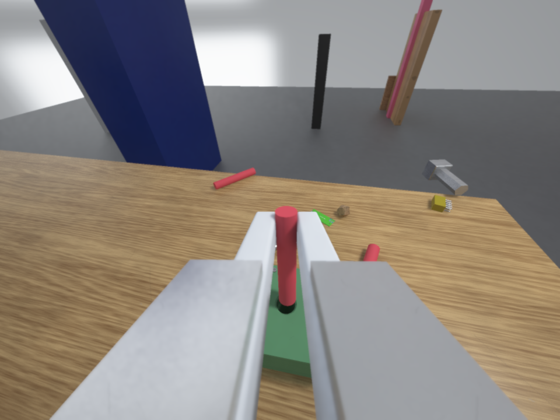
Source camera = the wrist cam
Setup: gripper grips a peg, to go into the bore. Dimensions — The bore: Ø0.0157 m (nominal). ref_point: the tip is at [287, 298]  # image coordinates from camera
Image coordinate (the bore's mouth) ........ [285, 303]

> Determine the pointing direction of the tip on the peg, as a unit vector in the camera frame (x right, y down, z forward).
[0.03, 0.87, 0.49]
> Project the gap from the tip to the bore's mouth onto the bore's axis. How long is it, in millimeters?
5.4 mm
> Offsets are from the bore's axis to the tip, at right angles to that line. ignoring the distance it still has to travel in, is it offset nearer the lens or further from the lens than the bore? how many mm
further from the lens, 2.0 mm
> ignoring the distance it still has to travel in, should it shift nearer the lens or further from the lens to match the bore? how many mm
nearer the lens, 2.0 mm
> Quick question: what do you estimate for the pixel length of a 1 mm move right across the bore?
1.2
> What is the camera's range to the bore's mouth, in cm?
18.5 cm
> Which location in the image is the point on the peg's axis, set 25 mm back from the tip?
[287, 276]
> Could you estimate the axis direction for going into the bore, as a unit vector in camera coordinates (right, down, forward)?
[0.03, 0.75, 0.66]
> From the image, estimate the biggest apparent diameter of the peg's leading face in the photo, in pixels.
17
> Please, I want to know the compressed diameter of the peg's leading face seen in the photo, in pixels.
15
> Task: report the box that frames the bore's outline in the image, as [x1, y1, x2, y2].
[276, 294, 295, 313]
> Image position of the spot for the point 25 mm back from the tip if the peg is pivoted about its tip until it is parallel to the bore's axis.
[287, 282]
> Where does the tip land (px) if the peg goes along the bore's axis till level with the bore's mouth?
[287, 301]
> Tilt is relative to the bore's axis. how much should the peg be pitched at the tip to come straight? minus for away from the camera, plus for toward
-12°
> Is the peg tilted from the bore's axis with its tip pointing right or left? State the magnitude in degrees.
1 degree right
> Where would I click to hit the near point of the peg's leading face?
[287, 305]
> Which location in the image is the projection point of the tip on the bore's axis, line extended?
[285, 300]
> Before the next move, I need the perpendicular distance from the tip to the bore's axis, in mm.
2.4
